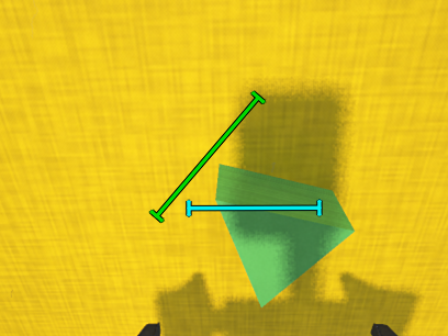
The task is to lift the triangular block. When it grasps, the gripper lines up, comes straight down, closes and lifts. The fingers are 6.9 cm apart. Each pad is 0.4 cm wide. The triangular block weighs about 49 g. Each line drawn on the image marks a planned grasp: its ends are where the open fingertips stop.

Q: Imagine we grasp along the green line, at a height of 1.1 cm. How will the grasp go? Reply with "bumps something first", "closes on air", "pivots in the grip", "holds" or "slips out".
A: closes on air
